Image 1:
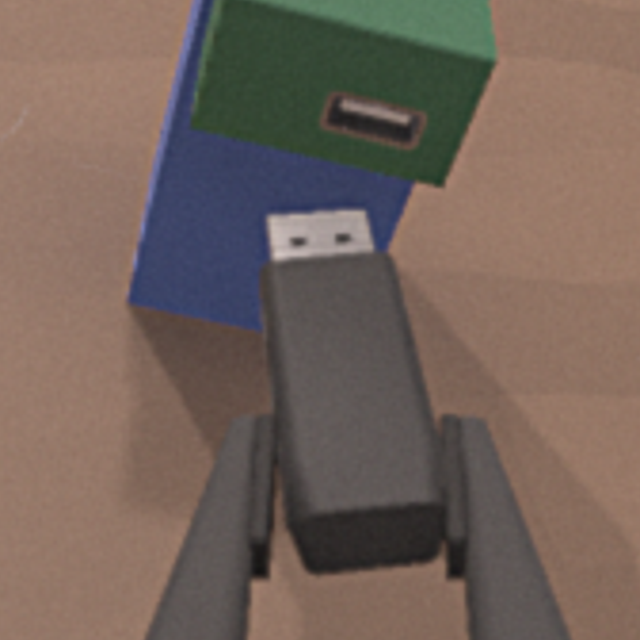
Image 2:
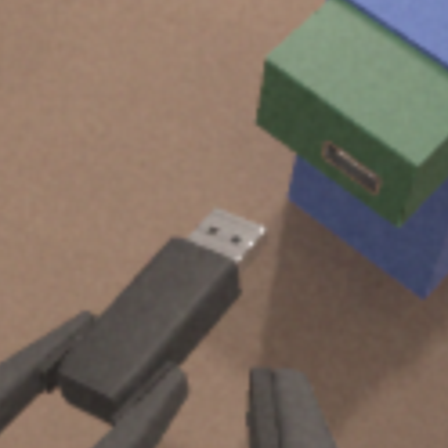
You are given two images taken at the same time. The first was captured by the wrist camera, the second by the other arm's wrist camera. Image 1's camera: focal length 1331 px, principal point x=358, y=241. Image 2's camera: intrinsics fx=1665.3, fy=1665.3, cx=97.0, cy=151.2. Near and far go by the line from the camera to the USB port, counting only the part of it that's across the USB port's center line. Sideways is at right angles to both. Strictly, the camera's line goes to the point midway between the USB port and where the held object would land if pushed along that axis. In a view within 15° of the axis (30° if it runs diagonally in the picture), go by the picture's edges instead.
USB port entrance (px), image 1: x=373, y=120
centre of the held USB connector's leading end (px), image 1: x=316, y=227
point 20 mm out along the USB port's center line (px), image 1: x=375, y=212
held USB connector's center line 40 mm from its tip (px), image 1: x=359, y=463
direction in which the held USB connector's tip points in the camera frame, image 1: [-0.13, -0.59, 0.80]
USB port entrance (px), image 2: x=351, y=167
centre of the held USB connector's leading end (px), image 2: x=241, y=224
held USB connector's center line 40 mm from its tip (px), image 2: x=120, y=363
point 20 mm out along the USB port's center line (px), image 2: x=286, y=230
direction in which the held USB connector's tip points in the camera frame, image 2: [0.59, -0.60, 0.53]
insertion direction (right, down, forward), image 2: [0.68, -0.60, 0.42]
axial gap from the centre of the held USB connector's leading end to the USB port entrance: 25 mm
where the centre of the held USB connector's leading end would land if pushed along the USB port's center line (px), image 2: x=321, y=148
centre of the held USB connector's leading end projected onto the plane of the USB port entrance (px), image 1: x=320, y=112

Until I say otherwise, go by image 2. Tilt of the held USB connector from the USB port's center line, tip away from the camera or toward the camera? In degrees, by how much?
away, 7.4°

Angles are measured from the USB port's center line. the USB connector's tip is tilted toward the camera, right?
no

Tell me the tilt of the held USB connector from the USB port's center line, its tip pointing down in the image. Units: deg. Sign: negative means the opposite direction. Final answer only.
-4.0

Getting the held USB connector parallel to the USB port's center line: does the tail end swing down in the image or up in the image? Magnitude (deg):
up, 4.0°

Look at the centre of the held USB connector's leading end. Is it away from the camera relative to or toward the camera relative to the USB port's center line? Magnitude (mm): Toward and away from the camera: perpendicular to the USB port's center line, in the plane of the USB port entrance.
away, 3 mm

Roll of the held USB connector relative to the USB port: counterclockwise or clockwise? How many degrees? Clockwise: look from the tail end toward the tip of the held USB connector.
counterclockwise, 16.5°

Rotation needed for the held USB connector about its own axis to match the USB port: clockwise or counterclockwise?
clockwise

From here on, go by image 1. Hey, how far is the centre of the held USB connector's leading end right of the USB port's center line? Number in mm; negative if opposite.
-7

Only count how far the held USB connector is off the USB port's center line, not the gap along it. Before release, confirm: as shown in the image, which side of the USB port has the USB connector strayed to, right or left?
Left
